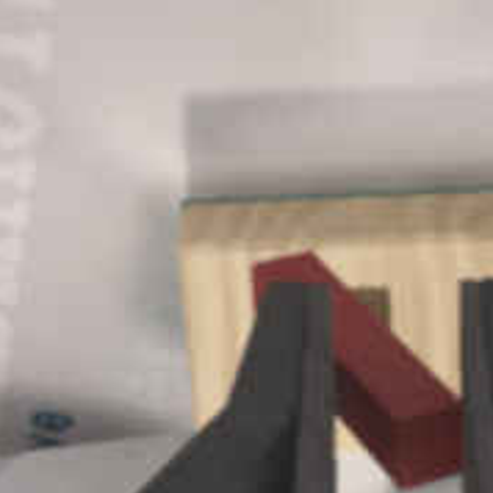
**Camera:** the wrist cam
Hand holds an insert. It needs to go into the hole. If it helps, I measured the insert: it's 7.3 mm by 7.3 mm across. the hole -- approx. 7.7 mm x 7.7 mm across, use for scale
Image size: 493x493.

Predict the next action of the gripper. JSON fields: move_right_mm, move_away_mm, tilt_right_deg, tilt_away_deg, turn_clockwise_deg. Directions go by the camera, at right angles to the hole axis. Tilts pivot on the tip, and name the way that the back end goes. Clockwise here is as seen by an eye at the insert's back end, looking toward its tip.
{"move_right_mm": 8.4, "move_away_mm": 10.6, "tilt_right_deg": -25, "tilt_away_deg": 4, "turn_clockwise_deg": -1}
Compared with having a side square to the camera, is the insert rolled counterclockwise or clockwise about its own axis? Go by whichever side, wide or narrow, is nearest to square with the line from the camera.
Clockwise
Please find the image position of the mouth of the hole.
[358, 316]
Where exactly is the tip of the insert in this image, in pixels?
[283, 286]
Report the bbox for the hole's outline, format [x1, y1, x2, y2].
[323, 285, 393, 346]
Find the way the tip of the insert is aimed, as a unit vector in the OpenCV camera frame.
[-0.43, -0.30, 0.85]
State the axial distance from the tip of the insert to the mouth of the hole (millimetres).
12.7 mm
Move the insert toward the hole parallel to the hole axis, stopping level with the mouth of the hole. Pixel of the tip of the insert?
[288, 231]
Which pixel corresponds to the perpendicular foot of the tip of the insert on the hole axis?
[357, 375]
